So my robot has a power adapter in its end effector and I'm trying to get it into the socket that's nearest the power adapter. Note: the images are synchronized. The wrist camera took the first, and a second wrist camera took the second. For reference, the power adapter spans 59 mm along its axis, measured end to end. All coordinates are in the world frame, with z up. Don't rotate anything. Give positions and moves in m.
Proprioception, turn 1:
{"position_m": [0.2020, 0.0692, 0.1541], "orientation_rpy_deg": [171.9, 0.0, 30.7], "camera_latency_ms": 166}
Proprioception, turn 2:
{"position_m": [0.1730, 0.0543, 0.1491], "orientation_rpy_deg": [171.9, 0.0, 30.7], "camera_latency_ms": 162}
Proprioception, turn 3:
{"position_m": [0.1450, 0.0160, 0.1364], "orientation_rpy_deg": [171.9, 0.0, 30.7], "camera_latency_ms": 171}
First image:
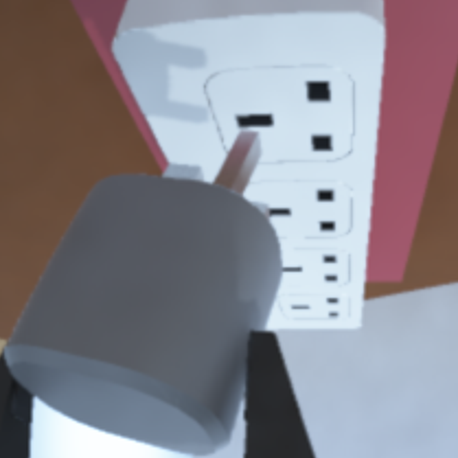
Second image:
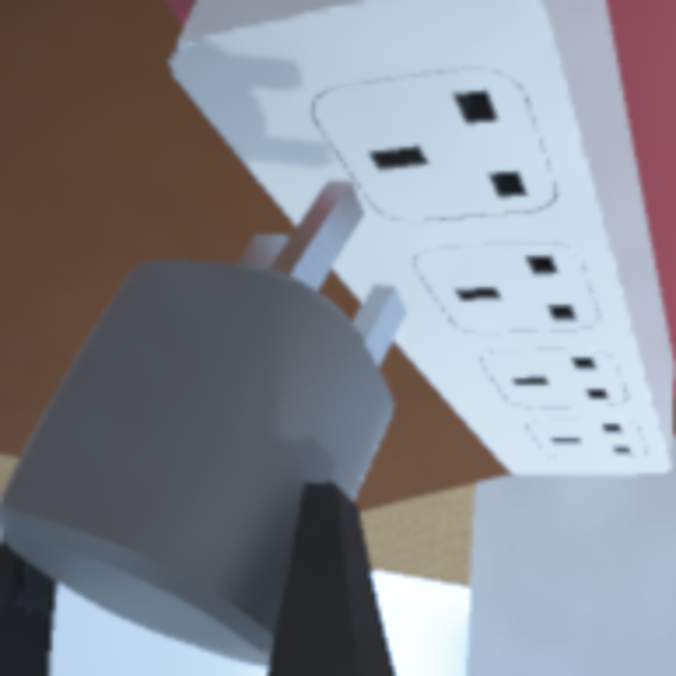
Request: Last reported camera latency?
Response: 171 ms

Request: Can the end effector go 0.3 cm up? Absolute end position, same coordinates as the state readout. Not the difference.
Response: [0.1450, 0.0160, 0.1394]

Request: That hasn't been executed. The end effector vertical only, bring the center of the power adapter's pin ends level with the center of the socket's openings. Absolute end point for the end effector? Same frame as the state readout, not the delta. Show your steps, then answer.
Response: Now at [0.1450, 0.0160, 0.1364]
Move by [0.0000, 0.0000, -0.0229]
x: 0.1450 + 0.0000 = 0.1450
y: 0.0160 + 0.0000 = 0.0160
z: 0.1364 - 0.0229 = 0.1135
So: [0.1450, 0.0160, 0.1135]

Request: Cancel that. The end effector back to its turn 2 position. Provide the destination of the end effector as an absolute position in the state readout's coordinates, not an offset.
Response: [0.1730, 0.0543, 0.1491]
